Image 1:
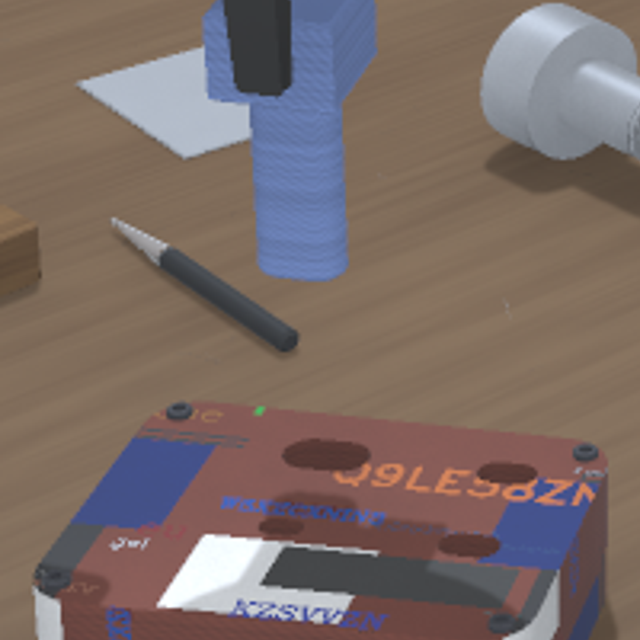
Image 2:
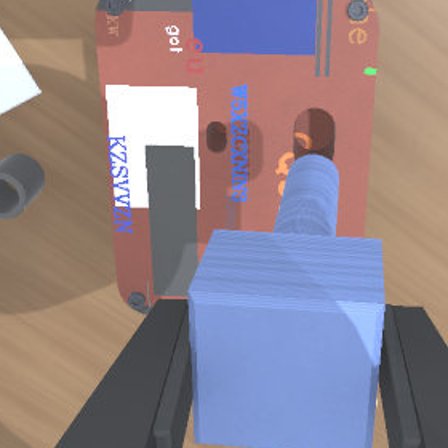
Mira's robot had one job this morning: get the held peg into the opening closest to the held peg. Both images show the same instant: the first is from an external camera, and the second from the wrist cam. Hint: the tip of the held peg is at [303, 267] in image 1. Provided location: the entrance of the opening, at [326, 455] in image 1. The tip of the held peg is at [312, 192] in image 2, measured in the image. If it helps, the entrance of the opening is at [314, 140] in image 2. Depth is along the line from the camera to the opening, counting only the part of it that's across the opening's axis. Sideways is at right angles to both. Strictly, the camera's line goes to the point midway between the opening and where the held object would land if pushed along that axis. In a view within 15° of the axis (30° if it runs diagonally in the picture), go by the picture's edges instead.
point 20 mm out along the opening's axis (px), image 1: [323, 371]
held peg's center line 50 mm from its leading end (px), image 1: [292, 47]
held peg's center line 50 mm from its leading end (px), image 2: [291, 328]
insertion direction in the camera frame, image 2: [0.06, -0.42, 0.91]
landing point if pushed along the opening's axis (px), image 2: [313, 128]
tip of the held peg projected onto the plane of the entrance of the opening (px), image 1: [309, 454]
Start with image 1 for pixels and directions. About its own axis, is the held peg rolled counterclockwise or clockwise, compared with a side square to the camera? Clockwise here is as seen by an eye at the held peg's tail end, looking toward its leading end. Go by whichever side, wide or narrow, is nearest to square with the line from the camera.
clockwise
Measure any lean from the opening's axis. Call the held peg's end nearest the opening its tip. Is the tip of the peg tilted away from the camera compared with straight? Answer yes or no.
yes
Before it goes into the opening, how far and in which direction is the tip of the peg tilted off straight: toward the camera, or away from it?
3° away from the camera
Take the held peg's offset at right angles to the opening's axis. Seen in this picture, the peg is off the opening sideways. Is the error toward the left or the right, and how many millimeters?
Toward the left, 3.1 mm
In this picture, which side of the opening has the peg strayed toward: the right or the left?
It has strayed toward the left.
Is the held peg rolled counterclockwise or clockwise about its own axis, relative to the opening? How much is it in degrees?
0°
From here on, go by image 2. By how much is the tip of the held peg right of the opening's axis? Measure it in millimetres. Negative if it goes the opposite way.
-0.1
